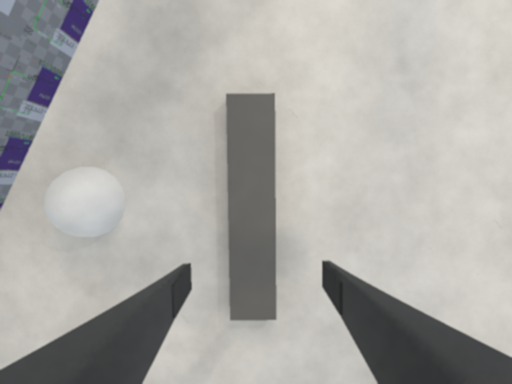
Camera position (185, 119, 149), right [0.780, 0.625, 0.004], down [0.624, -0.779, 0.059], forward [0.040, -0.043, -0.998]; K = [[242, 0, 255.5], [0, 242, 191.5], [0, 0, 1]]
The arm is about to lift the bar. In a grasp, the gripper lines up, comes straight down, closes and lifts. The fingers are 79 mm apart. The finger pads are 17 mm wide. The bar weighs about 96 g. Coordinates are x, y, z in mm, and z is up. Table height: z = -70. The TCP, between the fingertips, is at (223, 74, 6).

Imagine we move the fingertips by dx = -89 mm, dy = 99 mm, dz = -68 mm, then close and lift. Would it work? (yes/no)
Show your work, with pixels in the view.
Open fingertips: (201, 92) and (293, 90)
Their height above the table: 8 mm
Way in: clear.
The fingers overlap it by 6 mm from their tips.
Width at the pads: 40 mm
Once gripped, the pads press on it head-on.
Weight: about 96 g
Center of mass: (252, 209), 97 mm horizontally from the middle of where it's gripped
The pads can hold that.
Answer: yes

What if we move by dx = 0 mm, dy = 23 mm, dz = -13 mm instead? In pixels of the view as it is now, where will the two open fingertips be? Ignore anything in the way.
(218, 240) and (339, 238)

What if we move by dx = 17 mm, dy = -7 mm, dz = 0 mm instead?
(206, 301) and (335, 298)

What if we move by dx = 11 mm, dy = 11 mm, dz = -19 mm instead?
(221, 262) and (336, 260)

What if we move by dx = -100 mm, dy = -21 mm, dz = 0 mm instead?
(36, 200) and (169, 197)
